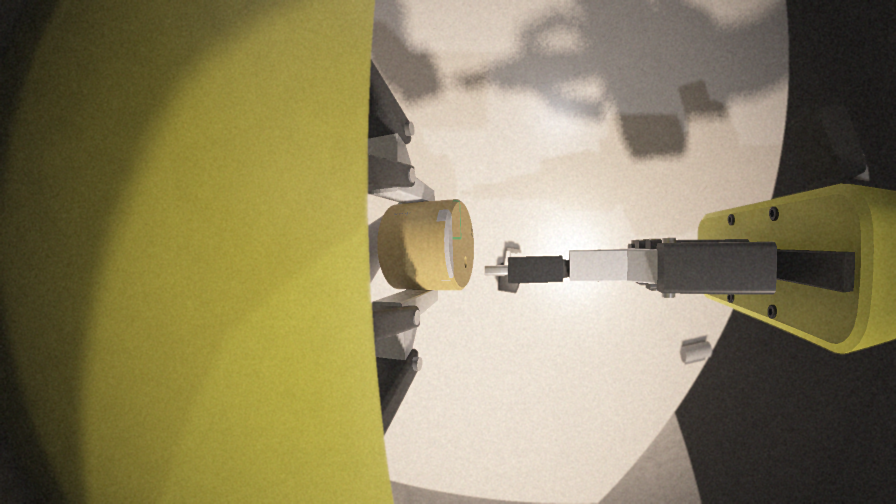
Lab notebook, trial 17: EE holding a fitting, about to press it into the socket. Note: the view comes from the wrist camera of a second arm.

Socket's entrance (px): [465, 262]
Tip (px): [484, 270]
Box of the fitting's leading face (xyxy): [484, 265, 485, 275]
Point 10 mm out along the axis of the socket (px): [492, 261]
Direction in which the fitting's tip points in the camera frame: [-0.97, 0.03, 0.23]
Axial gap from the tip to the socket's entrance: 7 mm
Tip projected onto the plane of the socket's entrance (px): [467, 270]

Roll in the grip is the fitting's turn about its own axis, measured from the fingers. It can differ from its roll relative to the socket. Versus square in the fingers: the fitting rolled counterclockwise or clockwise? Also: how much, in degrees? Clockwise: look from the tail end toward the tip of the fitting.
Unclear from this view: probably between 27 degrees clockwise and 19 degrees counterclockwise. I'd look again from closer, or from another side.

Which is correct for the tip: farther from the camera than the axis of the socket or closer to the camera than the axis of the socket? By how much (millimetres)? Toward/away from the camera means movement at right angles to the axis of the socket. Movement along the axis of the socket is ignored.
2 mm farther

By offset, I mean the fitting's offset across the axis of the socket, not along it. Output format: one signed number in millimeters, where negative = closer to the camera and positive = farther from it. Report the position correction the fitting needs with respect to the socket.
-2

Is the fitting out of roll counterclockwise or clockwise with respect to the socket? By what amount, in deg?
Can't tell exactly from this view: somewhere between 39 degrees clockwise and 7 degrees counterclockwise. I'd look again from closer, or from another side.

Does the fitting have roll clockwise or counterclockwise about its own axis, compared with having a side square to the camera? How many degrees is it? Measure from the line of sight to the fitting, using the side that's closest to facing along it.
Unclear from this view: probably between 28 degrees clockwise and 18 degrees counterclockwise. A closer look or another angle would help.
